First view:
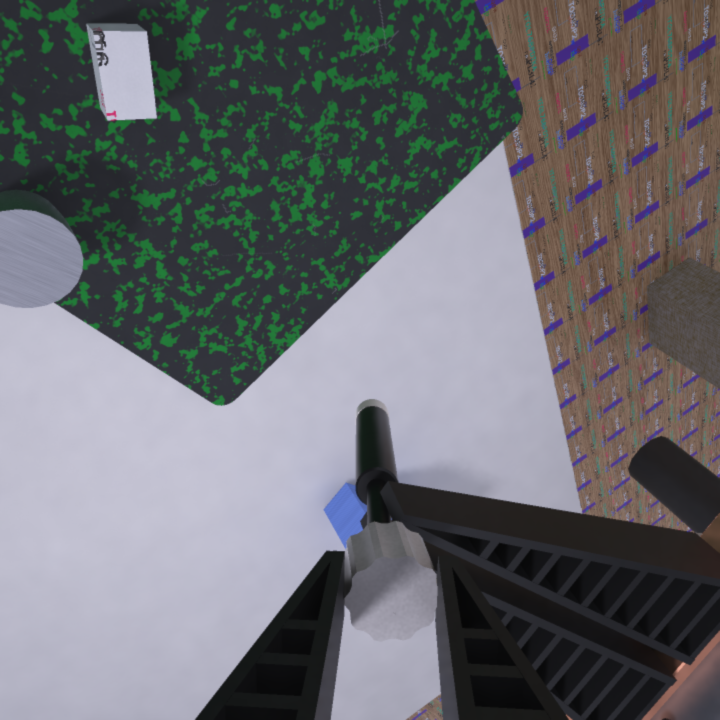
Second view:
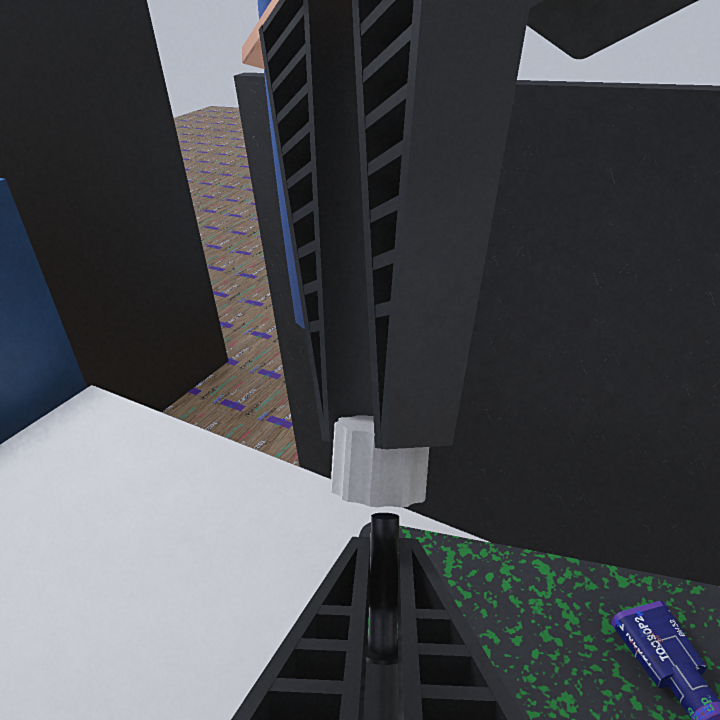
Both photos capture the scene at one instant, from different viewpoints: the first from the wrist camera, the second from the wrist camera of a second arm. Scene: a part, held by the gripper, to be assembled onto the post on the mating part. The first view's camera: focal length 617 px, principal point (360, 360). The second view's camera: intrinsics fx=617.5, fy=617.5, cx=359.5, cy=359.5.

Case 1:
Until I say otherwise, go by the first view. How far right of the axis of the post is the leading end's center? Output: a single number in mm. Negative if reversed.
0.4
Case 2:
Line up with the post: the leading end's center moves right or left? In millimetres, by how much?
Left, 0.4 mm
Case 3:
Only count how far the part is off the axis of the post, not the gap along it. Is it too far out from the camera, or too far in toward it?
Too far out from the camera, 2.2 mm.
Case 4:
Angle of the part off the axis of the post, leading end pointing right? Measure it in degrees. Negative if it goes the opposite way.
-6
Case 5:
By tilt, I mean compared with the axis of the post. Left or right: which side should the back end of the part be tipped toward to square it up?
Left
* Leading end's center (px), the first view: (383, 560)
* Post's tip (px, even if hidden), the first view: (380, 540)
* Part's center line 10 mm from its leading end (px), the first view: (390, 586)
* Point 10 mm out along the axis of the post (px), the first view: (382, 563)
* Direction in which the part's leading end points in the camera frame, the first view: [-0.10, -0.23, 0.97]
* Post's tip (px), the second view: (385, 515)
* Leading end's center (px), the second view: (378, 491)
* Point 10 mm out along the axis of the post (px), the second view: (386, 469)
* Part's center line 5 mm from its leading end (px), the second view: (380, 469)
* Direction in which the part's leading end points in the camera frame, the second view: [-0.07, 0.99, 0.09]
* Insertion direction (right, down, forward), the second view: [-0.02, 1.00, 0.00]
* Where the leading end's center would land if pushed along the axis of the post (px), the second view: (378, 517)
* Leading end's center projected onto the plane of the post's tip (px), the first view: (382, 548)
